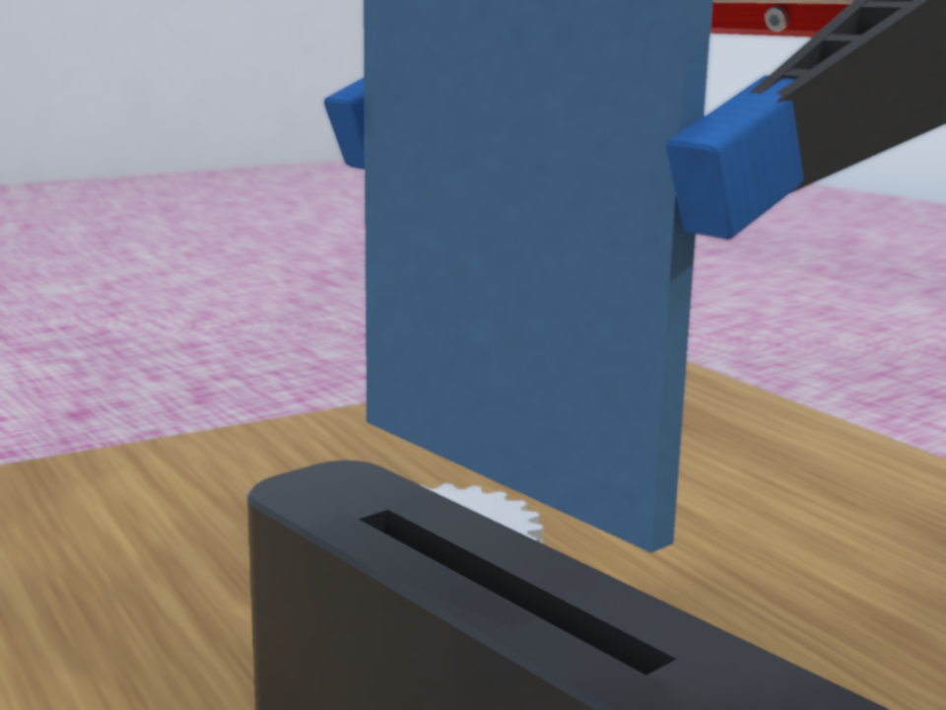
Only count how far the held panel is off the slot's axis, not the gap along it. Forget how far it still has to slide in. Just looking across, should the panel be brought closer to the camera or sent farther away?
farther away
